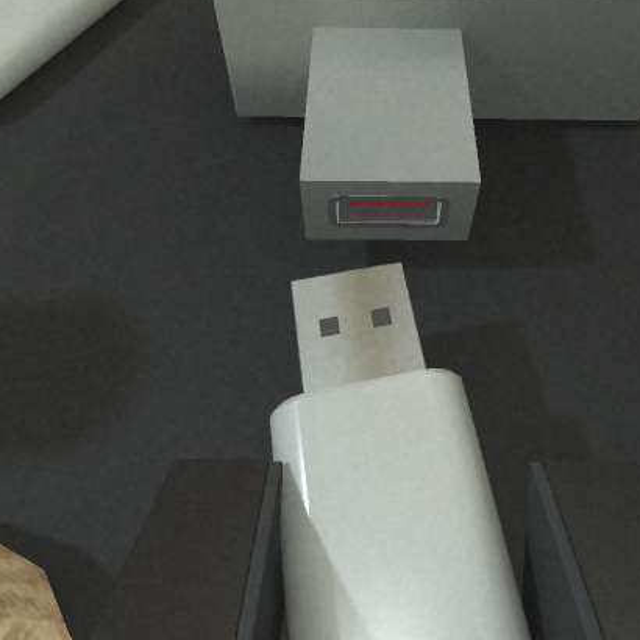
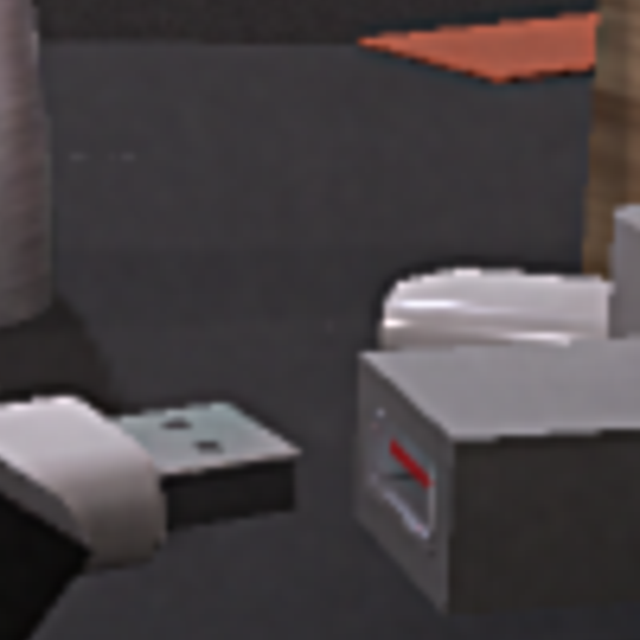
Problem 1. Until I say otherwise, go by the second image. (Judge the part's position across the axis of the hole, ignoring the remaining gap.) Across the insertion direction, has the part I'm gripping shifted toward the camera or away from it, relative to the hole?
It has shifted away from the camera.
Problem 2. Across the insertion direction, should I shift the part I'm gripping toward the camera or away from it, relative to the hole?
I should shift it toward the camera.
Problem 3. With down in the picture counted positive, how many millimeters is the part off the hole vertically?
-2 mm
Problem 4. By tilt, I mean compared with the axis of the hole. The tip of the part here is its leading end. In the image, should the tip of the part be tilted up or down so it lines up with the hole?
down
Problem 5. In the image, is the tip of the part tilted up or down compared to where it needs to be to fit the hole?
up
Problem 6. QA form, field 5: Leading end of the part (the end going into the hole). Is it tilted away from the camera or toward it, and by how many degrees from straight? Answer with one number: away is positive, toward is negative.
10°
